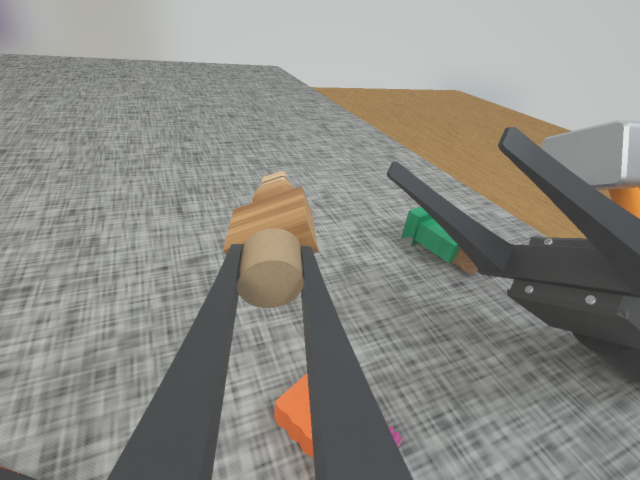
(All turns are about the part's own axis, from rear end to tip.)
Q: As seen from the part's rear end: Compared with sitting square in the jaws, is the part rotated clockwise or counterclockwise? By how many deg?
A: Counterclockwise, 23°
